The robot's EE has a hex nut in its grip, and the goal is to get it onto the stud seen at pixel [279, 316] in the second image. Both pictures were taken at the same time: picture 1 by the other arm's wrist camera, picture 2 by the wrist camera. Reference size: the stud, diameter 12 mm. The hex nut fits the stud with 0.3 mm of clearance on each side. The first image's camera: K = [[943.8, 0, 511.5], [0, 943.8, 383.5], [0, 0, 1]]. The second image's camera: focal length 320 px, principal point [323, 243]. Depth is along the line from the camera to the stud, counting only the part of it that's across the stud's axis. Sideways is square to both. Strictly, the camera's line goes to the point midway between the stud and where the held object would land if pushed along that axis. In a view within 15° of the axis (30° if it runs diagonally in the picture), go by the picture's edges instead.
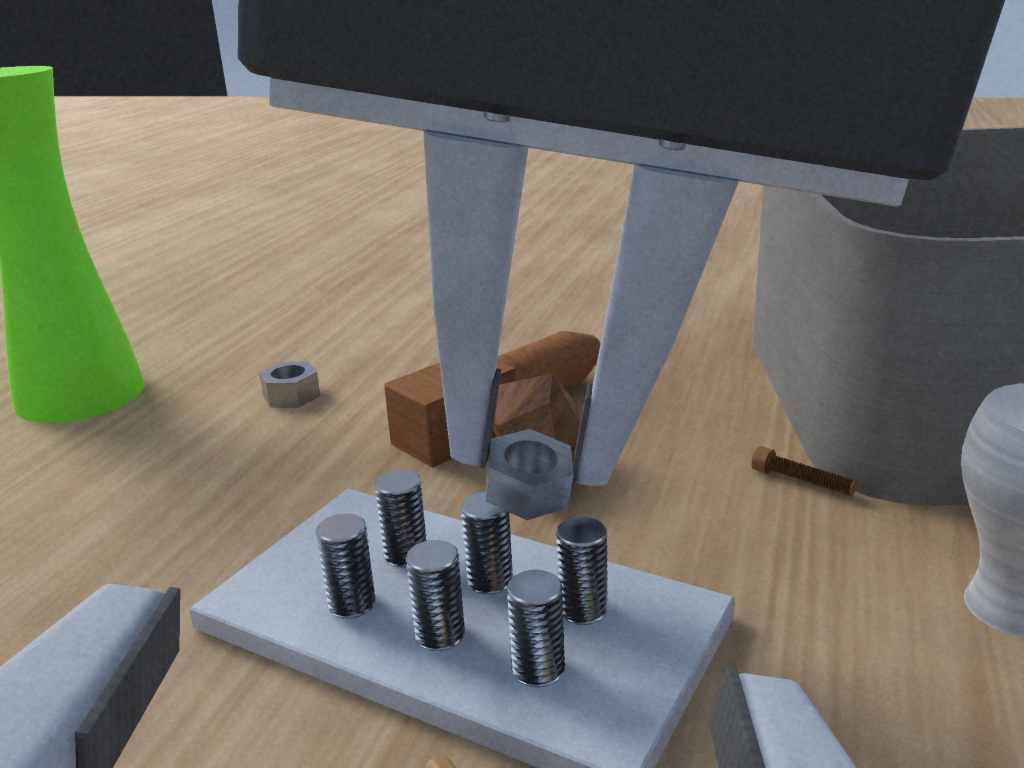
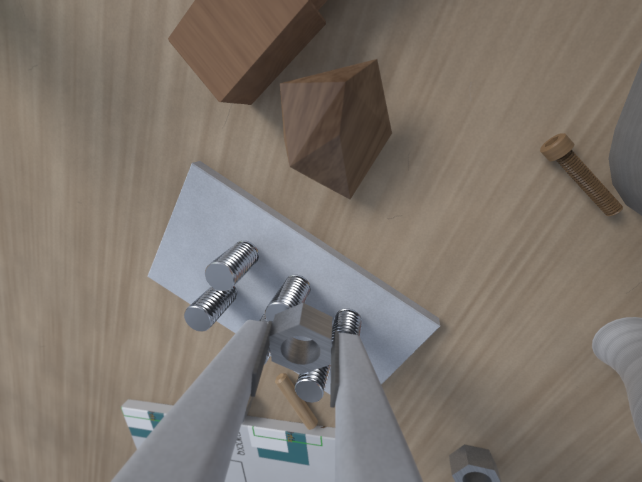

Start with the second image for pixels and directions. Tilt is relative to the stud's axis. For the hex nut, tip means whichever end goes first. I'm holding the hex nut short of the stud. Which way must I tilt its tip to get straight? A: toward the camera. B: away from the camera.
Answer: B
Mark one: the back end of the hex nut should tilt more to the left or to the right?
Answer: left
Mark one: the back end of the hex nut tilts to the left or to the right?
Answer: right
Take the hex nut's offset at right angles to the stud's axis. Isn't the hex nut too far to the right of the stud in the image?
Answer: Yes
